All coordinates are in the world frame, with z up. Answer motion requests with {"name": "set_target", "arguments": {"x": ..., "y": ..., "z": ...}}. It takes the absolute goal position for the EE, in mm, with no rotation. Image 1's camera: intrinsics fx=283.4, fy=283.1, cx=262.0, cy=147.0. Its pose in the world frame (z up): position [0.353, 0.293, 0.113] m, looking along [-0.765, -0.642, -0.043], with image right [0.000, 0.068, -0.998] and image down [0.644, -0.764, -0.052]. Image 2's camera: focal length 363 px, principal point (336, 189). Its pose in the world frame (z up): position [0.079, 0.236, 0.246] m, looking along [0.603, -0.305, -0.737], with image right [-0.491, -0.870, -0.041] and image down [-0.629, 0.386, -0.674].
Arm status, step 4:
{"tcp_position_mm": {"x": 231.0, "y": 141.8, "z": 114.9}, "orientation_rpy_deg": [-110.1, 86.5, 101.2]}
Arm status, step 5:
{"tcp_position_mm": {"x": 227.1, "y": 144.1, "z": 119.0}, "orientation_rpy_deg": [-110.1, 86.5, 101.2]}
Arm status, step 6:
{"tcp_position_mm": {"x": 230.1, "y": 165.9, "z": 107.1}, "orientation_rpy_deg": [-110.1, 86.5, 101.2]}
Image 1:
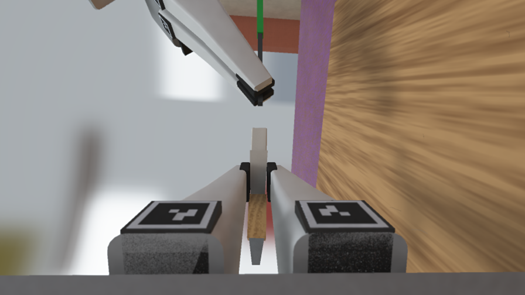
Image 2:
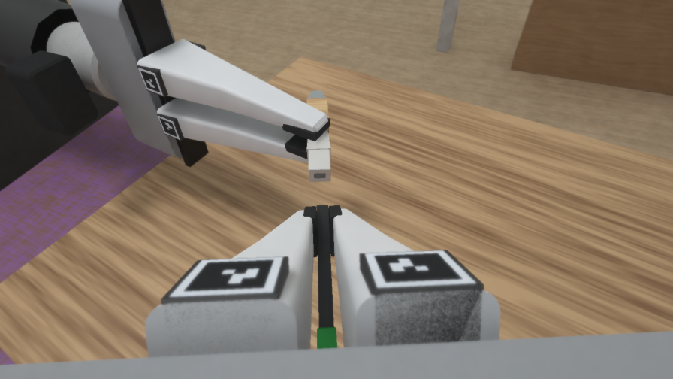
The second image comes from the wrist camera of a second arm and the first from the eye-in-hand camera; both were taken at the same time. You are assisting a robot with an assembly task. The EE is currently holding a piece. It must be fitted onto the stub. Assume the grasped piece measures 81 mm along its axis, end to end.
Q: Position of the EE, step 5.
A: {"x": 227.1, "y": 144.1, "z": 119.0}
